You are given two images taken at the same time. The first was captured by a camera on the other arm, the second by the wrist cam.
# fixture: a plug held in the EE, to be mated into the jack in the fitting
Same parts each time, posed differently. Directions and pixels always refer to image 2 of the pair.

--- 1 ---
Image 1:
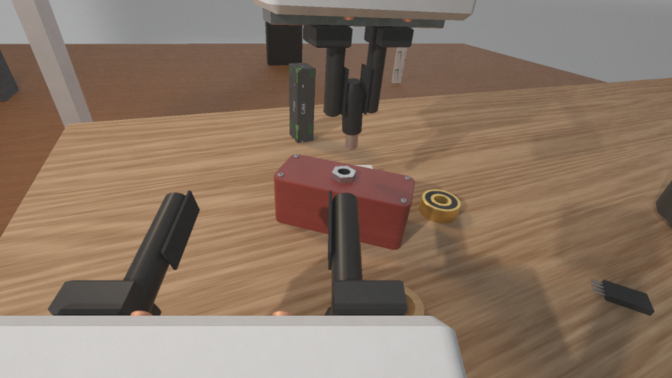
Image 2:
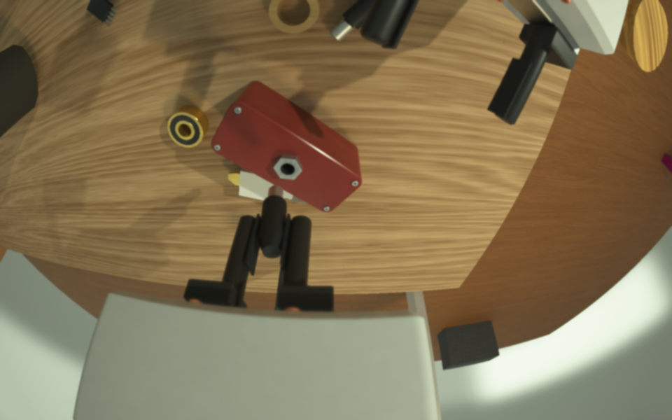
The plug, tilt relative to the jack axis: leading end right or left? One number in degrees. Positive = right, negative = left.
-5
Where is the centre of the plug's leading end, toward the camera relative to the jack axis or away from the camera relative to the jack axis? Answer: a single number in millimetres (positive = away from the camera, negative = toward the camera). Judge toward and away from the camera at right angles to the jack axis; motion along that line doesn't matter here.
3
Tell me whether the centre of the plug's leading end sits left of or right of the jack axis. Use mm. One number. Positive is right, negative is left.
-4
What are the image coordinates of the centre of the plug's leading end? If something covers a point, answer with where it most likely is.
(275, 190)
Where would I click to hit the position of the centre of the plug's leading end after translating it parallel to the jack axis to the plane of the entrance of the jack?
(280, 171)

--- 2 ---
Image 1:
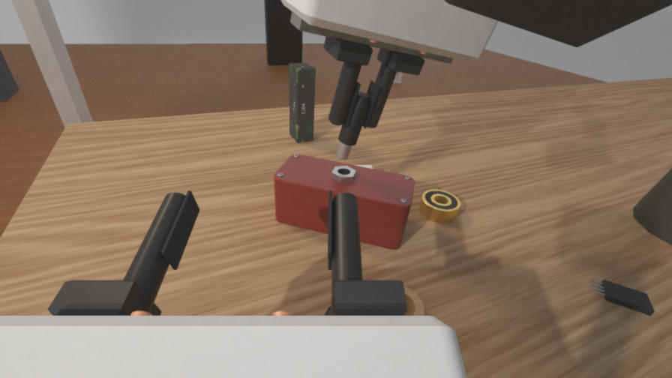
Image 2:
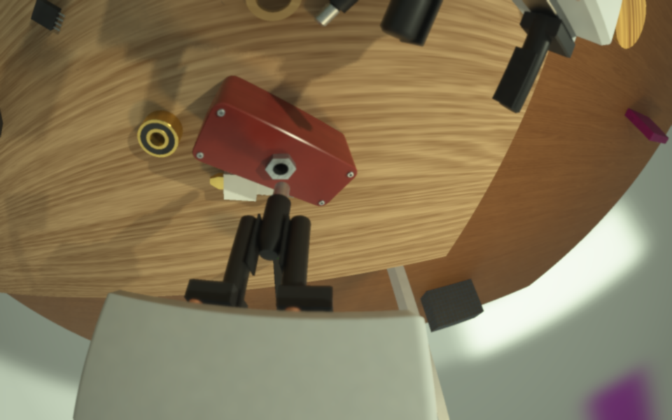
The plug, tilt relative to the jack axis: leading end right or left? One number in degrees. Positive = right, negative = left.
11
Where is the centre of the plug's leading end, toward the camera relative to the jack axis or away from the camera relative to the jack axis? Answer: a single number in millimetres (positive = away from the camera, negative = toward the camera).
6
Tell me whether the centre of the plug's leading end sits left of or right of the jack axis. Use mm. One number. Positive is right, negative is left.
1
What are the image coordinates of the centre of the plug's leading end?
(282, 186)
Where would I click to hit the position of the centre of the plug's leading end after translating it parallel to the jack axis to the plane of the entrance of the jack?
(282, 176)

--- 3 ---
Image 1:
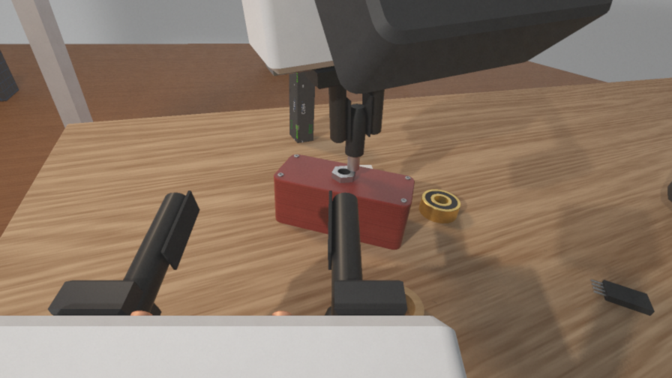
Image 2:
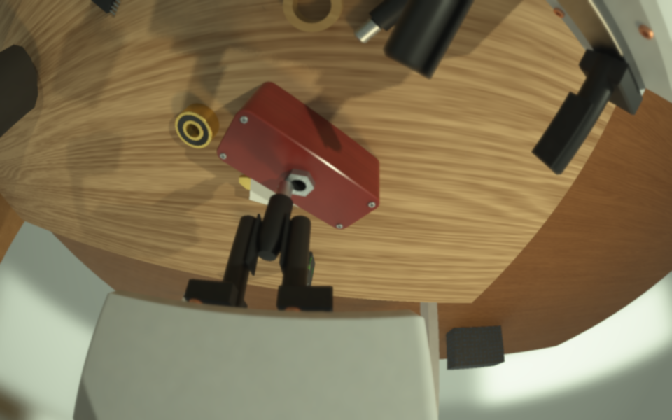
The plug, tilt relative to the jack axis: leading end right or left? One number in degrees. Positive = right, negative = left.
-2
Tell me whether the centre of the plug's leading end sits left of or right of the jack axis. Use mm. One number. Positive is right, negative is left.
-7
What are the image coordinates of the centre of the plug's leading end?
(286, 184)
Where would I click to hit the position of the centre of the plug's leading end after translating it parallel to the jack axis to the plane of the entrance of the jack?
(286, 183)

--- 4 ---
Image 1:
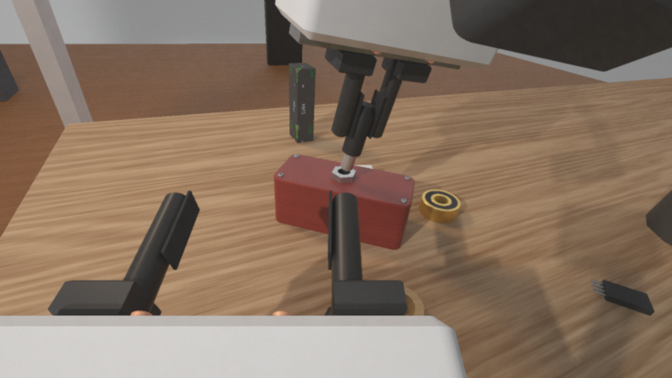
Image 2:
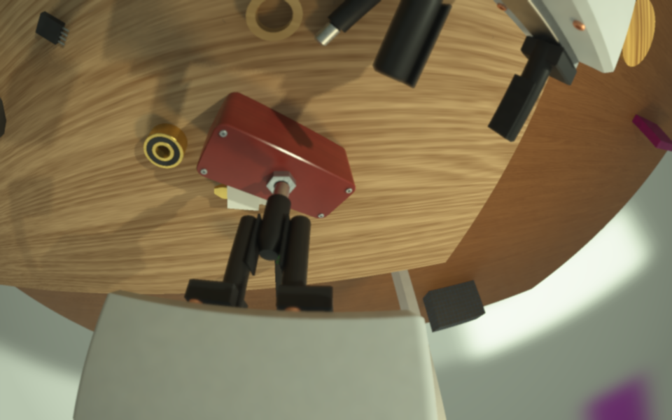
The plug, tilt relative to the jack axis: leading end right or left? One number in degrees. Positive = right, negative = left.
9
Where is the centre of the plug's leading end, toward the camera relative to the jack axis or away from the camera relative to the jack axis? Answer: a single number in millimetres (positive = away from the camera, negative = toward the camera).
-6
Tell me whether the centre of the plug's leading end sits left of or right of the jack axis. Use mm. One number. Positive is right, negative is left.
1
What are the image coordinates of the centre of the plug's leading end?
(282, 186)
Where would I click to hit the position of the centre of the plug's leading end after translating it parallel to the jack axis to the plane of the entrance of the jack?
(282, 178)
